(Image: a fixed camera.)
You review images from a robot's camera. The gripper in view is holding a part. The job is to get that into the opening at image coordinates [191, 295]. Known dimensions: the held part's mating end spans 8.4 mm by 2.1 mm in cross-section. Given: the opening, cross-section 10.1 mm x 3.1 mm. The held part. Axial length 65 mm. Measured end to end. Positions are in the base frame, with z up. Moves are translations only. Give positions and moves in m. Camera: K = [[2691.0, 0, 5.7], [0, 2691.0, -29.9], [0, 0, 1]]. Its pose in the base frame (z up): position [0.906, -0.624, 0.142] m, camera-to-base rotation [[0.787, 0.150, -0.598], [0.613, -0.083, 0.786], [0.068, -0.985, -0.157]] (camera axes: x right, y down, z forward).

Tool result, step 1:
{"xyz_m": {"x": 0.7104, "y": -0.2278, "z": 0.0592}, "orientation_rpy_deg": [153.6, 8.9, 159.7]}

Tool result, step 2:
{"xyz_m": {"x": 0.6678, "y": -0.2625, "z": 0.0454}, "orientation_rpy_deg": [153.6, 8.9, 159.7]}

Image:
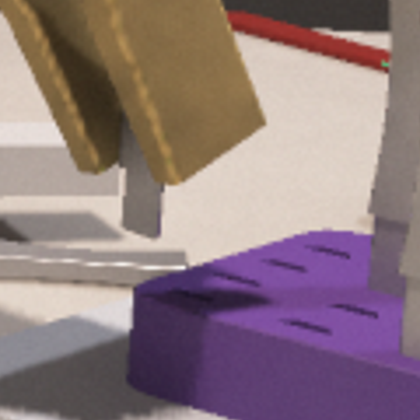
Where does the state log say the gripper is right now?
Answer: {"x": 0.6678, "y": -0.2625, "z": 0.0454}

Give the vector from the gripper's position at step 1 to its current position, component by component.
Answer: {"x": -0.0426, "y": -0.0347, "z": -0.0138}
